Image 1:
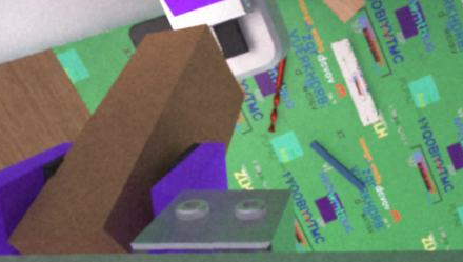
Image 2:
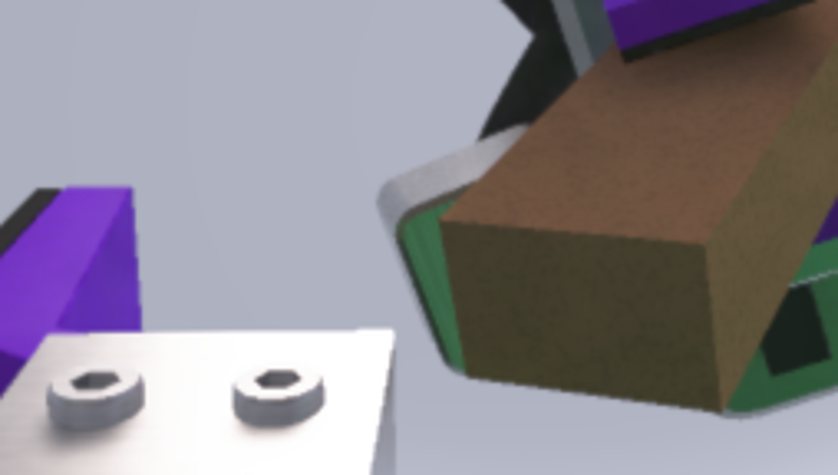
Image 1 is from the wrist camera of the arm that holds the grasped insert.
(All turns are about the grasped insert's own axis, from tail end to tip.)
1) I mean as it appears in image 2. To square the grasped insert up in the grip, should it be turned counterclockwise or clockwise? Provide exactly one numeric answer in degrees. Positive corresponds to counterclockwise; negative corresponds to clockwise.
12

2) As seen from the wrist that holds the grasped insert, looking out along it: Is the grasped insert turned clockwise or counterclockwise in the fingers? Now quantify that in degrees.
Counterclockwise, 12°

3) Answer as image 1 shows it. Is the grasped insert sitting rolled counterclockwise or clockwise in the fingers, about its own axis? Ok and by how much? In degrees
Counterclockwise, 12°

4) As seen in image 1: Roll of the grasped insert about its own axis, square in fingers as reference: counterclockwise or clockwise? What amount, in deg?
Counterclockwise, 12°
